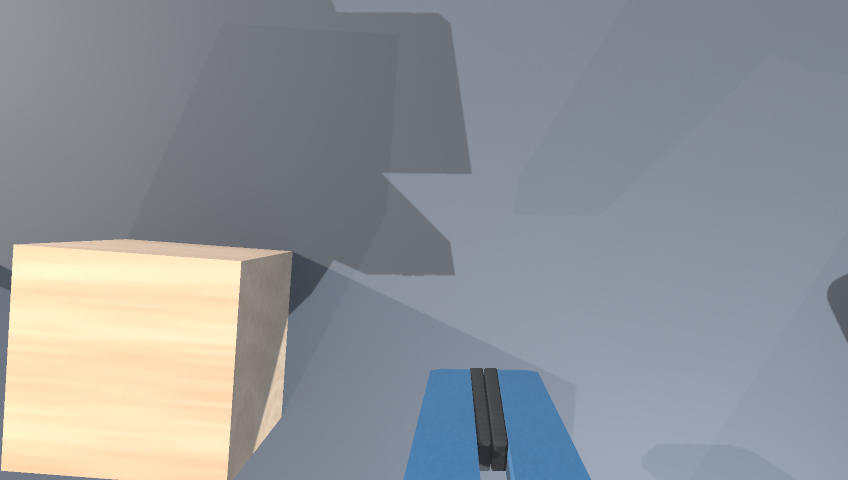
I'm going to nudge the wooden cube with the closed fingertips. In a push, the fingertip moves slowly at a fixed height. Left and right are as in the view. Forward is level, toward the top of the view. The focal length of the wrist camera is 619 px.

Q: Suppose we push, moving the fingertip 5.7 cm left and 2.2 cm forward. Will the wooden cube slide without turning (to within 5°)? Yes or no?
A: No

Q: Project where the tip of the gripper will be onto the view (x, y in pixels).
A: (176, 264)

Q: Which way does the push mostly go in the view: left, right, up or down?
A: left

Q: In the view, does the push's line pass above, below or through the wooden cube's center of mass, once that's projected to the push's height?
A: Above it
